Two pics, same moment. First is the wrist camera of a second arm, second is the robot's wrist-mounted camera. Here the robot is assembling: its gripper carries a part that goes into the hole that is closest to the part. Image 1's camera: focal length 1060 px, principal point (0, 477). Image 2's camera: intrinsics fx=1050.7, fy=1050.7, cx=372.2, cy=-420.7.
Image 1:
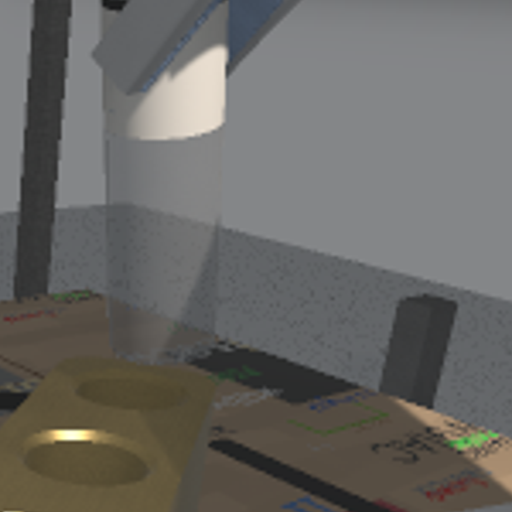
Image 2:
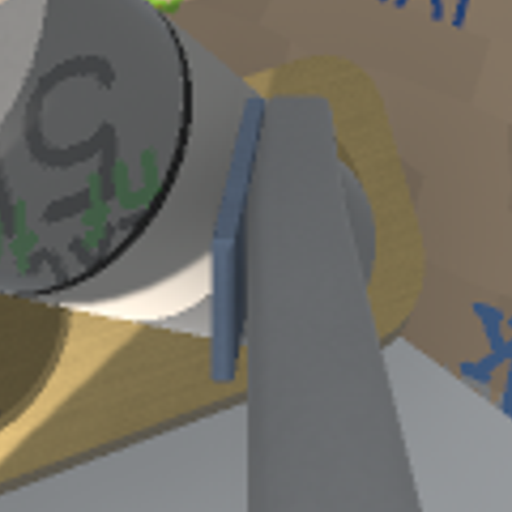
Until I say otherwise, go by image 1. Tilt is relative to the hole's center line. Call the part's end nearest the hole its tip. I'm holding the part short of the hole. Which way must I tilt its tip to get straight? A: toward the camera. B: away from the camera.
A

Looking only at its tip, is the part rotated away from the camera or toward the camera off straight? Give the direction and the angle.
Away from the camera, 11°

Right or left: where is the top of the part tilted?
left

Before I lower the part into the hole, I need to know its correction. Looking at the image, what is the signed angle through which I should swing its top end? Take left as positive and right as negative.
-6°

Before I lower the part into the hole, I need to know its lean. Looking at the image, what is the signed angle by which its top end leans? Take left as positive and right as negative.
6°

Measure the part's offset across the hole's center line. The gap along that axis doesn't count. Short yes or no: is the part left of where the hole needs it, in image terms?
No

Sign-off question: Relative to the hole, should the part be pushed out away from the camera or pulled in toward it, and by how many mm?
In toward the camera, 1.8 mm
